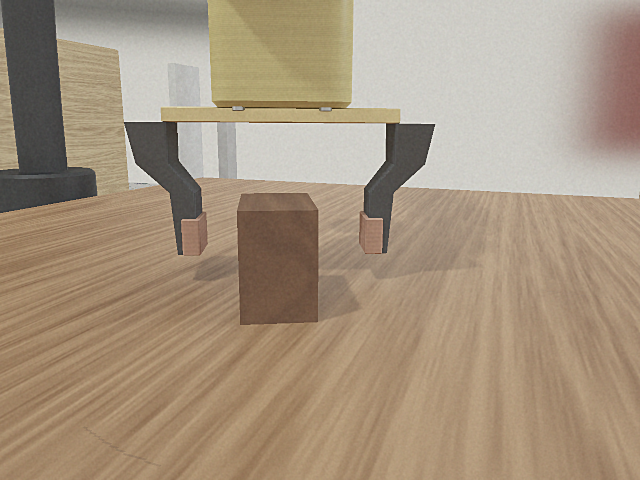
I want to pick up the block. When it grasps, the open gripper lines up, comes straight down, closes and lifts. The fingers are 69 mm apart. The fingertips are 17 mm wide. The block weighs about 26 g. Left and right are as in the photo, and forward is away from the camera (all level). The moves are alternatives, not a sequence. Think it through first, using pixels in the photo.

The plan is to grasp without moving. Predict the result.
Open fingertips: (204, 249) and (361, 248)
Their height above the table: 12 mm
Way in: clear.
Between the pads: nothing. They close 4 mm to the side of it.
Answer: The fingers miss it, and close on air.

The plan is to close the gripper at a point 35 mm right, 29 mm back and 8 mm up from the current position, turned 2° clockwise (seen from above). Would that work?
Open fingertips: (279, 247) and (460, 247)
Their height above the table: 21 mm
Way in: a finger hits the block at (278, 196).
Answer: No

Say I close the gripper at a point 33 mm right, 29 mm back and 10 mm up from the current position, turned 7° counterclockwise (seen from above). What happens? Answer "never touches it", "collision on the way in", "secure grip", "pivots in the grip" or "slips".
Open fingertips: (273, 244) and (449, 238)
Their height above the table: 23 mm
Way in: a finger hits the block at (268, 199).
Answer: collision on the way in
